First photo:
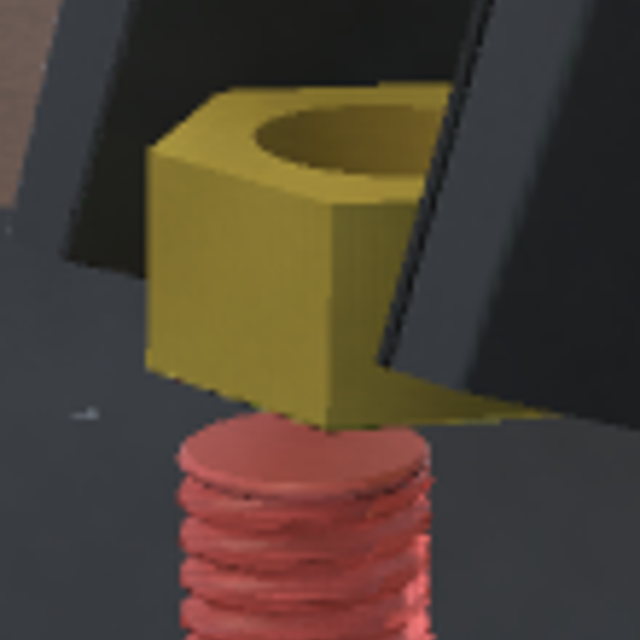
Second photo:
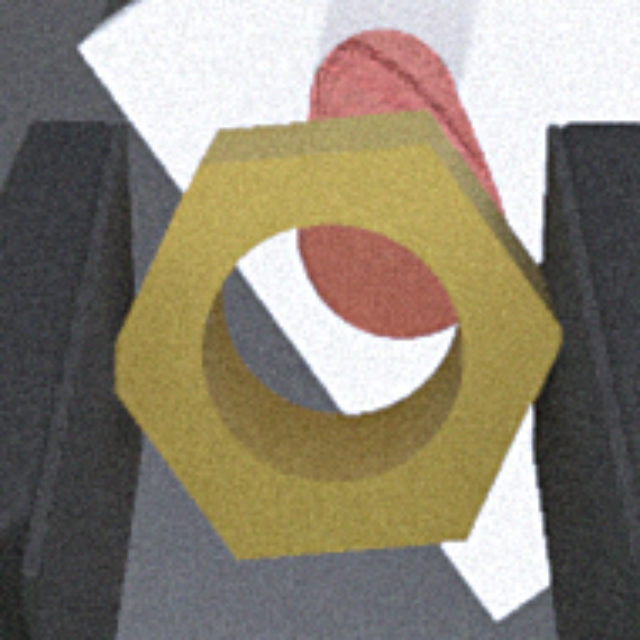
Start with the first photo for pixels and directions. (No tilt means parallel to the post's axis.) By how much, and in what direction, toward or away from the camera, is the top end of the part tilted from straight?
2° toward the camera

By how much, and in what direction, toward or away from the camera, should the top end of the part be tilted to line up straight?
2° away from the camera

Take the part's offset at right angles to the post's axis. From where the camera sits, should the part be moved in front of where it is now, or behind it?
behind

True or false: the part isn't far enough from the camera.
True

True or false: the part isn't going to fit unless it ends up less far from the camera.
False

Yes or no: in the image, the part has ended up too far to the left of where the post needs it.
No

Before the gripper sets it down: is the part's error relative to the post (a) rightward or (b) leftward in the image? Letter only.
a

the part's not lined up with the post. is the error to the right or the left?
to the right
